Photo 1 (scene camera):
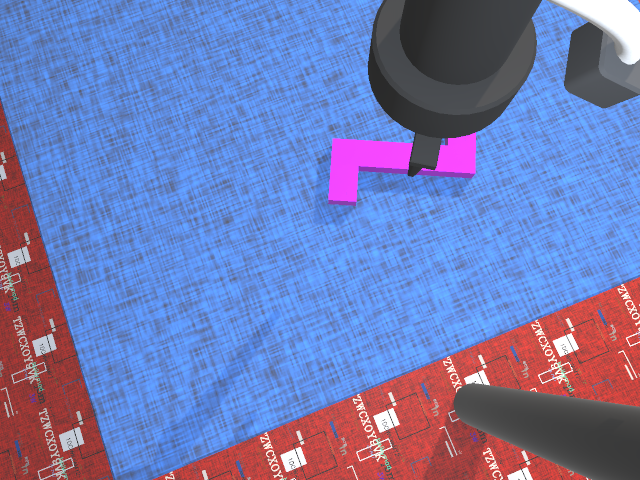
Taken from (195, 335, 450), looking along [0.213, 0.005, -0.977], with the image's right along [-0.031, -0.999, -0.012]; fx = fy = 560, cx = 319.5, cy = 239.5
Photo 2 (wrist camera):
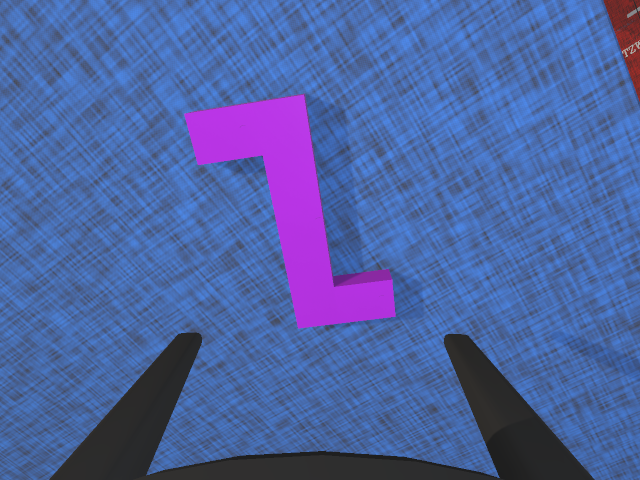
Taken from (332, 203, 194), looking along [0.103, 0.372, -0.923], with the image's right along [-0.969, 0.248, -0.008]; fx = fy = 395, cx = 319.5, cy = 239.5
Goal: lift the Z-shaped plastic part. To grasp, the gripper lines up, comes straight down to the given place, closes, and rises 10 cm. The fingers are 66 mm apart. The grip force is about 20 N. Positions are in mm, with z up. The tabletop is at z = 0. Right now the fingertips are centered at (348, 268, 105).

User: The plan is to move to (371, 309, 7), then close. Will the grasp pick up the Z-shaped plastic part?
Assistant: No
